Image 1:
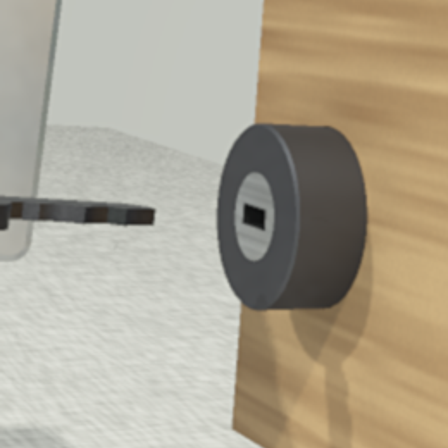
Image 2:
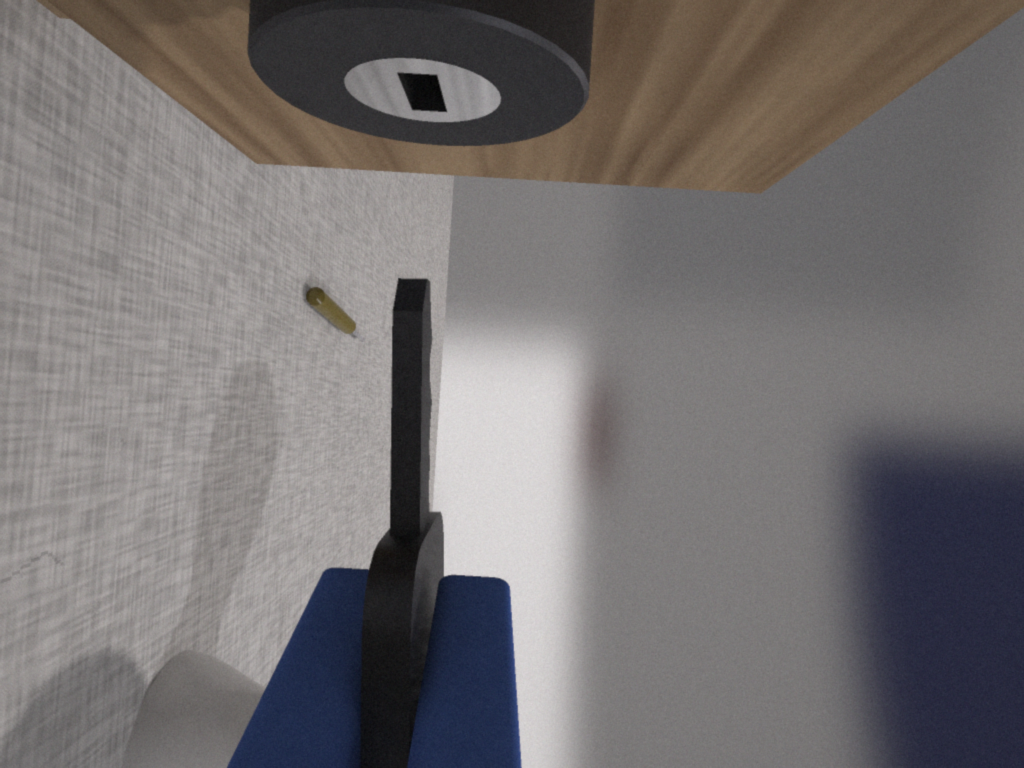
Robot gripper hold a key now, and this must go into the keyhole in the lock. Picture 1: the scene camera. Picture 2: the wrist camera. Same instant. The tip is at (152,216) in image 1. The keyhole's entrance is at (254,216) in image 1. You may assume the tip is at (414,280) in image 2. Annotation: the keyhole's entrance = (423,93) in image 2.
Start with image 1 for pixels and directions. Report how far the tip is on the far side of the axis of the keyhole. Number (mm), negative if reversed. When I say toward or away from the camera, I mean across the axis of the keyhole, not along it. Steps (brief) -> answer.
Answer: Image 1: tip at (152,216), keyhole at (254,216)
Image 2: tip at (414,280), keyhole at (423,93)
Let g be the gap along the axis, d the offset away from image 1's camera, and s the offset downward in image 1
s ≈ 0.1 mm
In image 1 it looks 14.0 mm out along the axis: 0.91 g + 0.42 d = 14.0
In image 2 it looks 15.0 mm out along the axis: 0.93 g - 0.35 d + 0.11 s = 15.0
Solving: g = 15.8 mm, d = -0.9 mm
So: -0.9

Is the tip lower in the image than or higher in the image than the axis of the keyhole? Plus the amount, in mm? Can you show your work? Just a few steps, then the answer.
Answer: Tip at (152,216), keyhole at (254,216)
Gap along the axis ≈ 15.8 mm
Pushed straight in, it lands at (256,217)
Its miss has a component of 0.5 px down in the image
Scale that way ≈ 6.72 px/mm
Offset = 0.5 / 6.72 = 0.1 mm
So: 0.1 mm lower

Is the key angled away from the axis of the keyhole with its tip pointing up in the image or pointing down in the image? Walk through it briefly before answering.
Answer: Tip at (152,216)
20 mm back along its center line: (6,208)
If it were straight, that would be at (5,215)
The difference has a component of 6.7 px up in the image
At about 7.47 px/mm, that's 6.7 / 7.47 = 0.9 mm
Its back end leans asin(0.9 / 20) = 3° that way, so its tip points down in the image
So: Down
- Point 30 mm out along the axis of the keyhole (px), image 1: (48,214)
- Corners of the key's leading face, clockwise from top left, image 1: (150,206), (156,208), (154,226), (148,223)
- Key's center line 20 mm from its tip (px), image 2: (411,509)
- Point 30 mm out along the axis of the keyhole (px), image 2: (403,444)
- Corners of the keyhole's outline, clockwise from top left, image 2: (396,71), (437,74), (447,111), (412,109)
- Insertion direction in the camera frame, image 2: [0.06, -1.00, -0.03]
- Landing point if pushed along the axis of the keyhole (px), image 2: (425,96)
